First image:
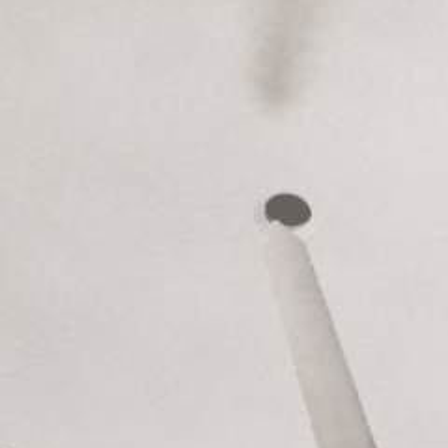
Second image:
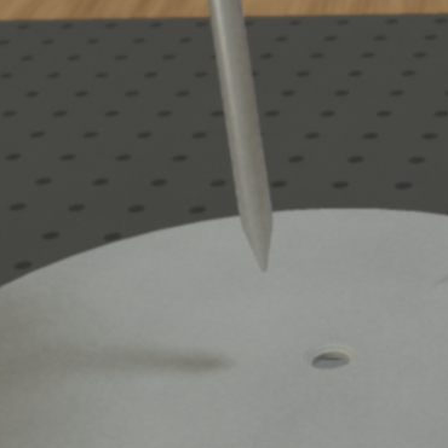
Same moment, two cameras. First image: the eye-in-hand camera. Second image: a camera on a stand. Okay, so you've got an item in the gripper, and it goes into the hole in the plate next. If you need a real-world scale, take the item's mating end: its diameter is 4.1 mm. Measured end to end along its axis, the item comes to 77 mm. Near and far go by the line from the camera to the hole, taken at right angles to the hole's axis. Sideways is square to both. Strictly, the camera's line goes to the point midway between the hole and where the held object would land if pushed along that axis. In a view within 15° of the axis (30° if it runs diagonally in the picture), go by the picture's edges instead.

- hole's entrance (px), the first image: (286,216)
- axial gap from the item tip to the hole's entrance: 11.9 mm
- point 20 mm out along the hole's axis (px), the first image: (250,331)
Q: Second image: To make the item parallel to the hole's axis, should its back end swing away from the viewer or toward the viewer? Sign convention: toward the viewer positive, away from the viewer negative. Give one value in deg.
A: 18
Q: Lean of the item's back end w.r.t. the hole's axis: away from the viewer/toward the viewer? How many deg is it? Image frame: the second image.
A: away, 18°
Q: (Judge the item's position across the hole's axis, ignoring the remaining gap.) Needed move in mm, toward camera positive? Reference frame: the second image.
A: 2.3 mm
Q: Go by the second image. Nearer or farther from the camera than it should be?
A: farther
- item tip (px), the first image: (275,222)
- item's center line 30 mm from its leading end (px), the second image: (229,34)
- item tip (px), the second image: (264,271)
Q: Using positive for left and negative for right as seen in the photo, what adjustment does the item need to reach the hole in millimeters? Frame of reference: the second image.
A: -7.0 mm
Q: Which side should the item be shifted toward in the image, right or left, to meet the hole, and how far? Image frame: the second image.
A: Right, 7.0 mm
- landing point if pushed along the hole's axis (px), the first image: (295,160)
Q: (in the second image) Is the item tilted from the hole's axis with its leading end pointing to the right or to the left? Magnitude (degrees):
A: right, 1°
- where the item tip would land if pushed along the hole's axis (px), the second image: (275,353)
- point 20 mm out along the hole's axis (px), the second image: (313,214)
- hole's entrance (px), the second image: (330,355)
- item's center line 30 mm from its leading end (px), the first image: (333,405)
